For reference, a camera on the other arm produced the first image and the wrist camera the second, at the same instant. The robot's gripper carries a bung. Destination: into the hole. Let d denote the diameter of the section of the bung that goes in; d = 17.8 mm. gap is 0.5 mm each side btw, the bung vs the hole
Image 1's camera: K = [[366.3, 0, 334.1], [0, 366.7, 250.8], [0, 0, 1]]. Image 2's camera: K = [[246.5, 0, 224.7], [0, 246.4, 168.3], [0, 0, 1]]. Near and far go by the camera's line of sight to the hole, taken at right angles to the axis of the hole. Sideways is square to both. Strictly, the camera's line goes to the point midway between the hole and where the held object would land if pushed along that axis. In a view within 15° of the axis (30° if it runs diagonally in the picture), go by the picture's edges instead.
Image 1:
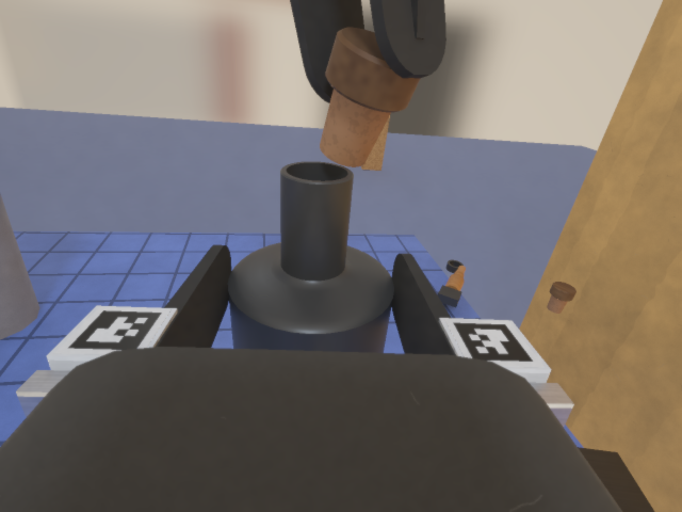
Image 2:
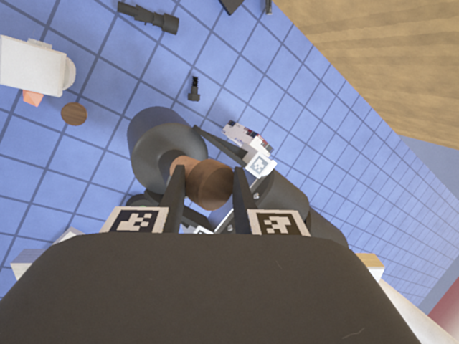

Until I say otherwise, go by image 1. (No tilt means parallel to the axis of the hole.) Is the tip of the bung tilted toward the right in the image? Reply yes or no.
no

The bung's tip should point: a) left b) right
b

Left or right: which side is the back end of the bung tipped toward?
Right

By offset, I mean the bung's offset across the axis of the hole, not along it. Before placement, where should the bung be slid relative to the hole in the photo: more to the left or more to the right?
It should be slid more to the left.

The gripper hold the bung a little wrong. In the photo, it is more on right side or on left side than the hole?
Right side

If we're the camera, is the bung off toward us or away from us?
away from us

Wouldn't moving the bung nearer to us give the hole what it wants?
Yes

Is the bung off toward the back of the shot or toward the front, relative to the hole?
Toward the back

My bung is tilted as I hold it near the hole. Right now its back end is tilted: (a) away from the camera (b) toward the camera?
b

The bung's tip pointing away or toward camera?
away
